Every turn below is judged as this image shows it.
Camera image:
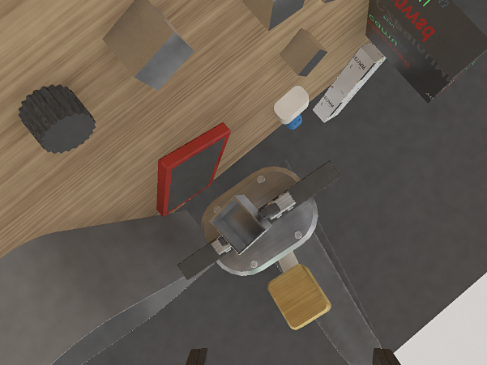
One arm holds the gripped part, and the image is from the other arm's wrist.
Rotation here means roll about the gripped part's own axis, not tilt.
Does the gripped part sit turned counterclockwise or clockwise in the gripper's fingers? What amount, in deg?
Counterclockwise, 9°

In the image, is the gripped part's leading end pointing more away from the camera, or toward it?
Toward
